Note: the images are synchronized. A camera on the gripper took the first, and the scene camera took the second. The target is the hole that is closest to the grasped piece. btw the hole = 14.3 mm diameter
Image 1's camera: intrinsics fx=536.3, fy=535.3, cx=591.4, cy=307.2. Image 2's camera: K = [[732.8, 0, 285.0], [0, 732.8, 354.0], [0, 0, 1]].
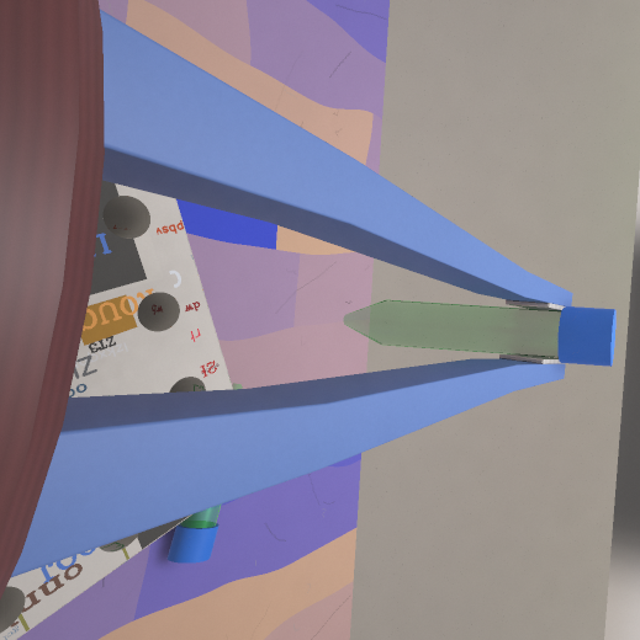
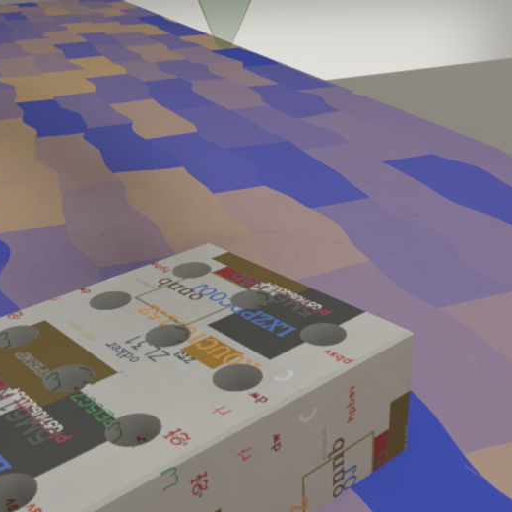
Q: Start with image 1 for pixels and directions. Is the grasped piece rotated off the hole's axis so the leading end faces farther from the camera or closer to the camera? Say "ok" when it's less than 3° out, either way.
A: Closer
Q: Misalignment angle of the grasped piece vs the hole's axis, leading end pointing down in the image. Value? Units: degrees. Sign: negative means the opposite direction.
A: +2
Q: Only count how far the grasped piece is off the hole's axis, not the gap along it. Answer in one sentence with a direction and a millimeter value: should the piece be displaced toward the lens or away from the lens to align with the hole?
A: It should be displaced 5.2 mm away from the lens.
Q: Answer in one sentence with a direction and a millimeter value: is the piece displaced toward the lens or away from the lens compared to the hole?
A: It is displaced 5.2 mm toward the lens.
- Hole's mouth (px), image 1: (159, 311)
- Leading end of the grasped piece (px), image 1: (346, 319)
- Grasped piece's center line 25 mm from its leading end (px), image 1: (425, 325)
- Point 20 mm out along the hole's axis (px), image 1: (200, 316)
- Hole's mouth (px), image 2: (237, 377)
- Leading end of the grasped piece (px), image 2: (224, 46)
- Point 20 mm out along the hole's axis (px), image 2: (232, 314)
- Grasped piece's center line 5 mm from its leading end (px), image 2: (224, 22)
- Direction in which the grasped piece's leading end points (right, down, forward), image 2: [-0.05, 0.75, 0.65]
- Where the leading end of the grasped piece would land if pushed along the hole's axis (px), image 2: (246, 365)
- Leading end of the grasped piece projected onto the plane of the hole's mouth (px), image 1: (145, 299)
